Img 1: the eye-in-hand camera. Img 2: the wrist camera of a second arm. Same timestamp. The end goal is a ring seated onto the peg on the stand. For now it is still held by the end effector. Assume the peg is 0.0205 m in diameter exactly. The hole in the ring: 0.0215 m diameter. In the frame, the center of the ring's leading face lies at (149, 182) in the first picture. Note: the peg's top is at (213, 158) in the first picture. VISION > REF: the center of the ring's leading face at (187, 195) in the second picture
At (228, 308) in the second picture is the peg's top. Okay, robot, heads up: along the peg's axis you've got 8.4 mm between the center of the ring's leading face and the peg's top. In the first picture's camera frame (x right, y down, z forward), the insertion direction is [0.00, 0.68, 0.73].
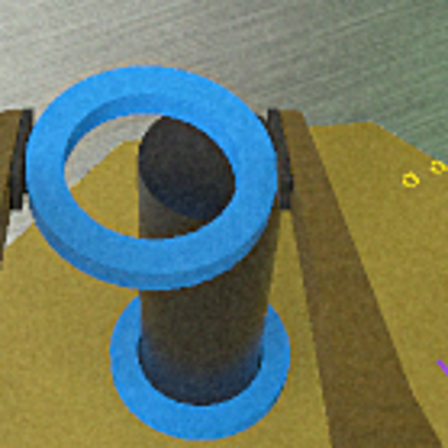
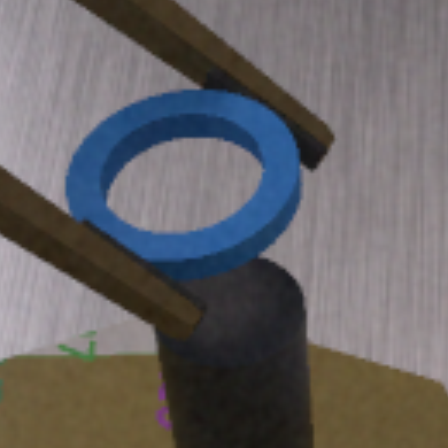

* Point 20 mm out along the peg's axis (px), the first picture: (219, 57)
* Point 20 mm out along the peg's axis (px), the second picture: (215, 194)
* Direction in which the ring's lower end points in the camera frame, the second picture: [0.08, 0.50, 0.86]
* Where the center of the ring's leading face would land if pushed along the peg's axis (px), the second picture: (193, 241)
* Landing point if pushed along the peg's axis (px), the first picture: (149, 221)

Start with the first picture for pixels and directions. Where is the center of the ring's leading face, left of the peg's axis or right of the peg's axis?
Left

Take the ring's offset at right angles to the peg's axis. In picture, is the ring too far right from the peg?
No

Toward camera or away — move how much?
10.7 mm away from the camera.

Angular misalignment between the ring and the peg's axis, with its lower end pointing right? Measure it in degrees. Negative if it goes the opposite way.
-3.6

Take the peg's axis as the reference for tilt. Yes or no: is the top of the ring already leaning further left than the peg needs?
no
